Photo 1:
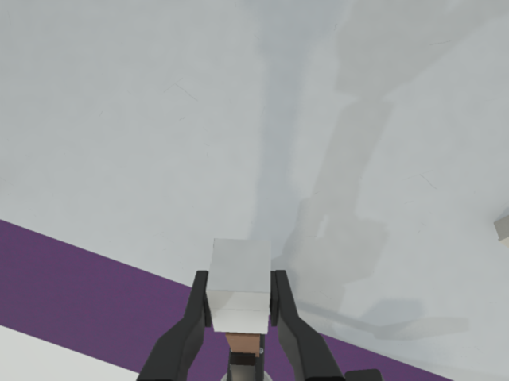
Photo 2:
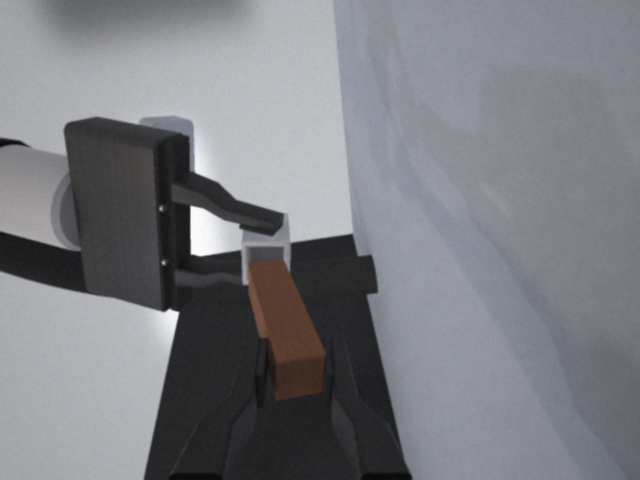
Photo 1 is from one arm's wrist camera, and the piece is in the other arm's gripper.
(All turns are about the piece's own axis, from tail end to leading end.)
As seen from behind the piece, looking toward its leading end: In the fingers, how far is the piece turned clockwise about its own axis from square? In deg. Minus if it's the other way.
0
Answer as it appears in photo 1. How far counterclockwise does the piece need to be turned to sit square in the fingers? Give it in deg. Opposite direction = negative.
0
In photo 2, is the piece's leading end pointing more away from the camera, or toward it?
Away
